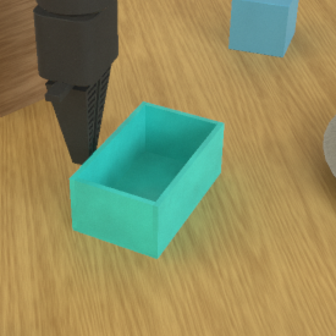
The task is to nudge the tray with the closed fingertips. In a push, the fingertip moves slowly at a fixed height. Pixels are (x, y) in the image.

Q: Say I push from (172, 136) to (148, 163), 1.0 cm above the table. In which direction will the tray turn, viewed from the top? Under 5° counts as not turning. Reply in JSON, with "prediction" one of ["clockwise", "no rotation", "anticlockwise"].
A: {"prediction": "anticlockwise"}
